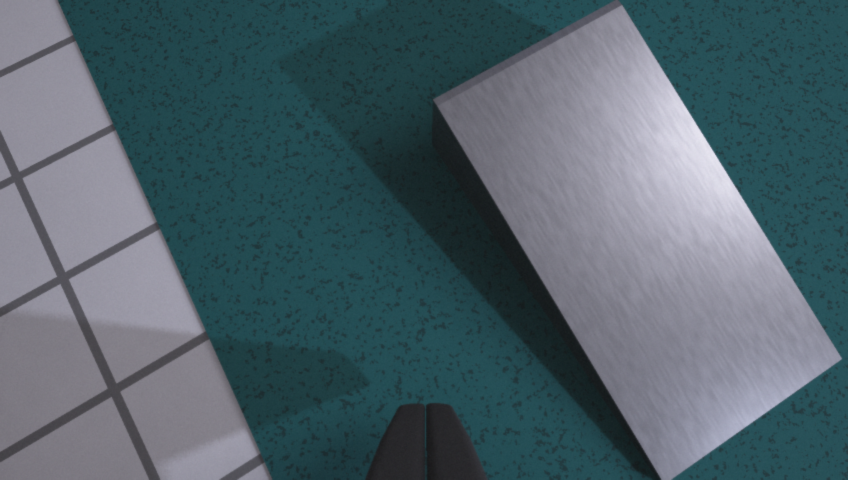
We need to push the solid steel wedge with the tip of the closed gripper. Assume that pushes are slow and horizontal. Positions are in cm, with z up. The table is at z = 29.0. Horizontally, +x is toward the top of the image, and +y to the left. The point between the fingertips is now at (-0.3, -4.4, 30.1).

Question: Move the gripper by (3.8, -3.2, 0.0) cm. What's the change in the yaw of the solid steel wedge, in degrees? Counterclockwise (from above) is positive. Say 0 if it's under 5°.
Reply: 0
